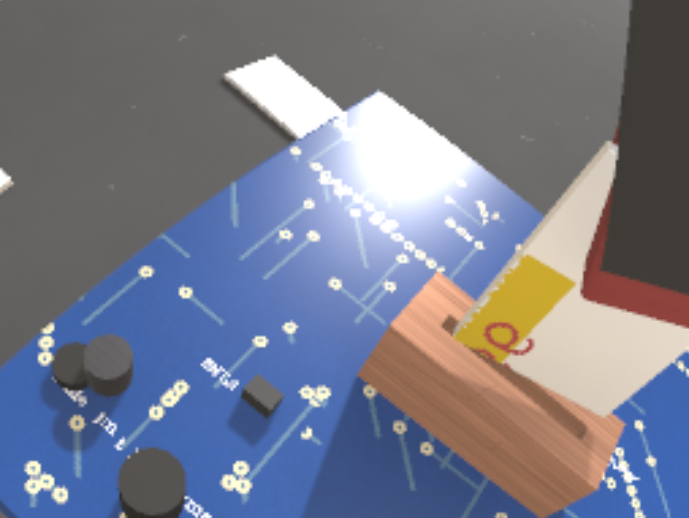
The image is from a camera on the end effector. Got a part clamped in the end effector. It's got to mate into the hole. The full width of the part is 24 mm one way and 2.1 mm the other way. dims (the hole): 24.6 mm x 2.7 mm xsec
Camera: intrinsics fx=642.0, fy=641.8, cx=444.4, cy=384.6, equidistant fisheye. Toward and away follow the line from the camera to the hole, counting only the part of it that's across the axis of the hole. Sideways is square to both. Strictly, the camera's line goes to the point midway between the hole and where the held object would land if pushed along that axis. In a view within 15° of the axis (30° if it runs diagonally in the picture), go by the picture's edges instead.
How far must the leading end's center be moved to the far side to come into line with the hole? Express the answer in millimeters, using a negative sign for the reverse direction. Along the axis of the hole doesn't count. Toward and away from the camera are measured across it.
-0.2

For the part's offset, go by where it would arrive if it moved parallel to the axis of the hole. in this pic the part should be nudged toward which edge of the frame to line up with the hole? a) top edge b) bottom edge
a

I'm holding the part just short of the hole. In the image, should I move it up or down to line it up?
up

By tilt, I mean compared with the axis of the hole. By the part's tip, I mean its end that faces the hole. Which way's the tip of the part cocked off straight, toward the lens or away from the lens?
Toward

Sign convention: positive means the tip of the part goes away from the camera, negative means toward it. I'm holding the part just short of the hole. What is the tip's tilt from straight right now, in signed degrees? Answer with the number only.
-7.5

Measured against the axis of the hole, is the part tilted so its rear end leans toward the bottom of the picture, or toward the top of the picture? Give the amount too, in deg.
2.2 degrees up

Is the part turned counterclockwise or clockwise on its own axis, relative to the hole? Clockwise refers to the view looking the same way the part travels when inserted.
counterclockwise
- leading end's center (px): [532, 375]
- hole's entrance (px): [516, 377]
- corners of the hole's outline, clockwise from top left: [449, 314], [588, 426], [581, 440], [440, 326]
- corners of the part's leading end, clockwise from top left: [454, 328], [603, 407], [603, 418], [451, 339]
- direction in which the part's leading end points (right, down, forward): [-0.47, 0.53, 0.70]
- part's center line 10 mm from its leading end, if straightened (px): [574, 337]
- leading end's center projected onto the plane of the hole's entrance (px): [522, 383]
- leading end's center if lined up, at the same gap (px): [525, 369]
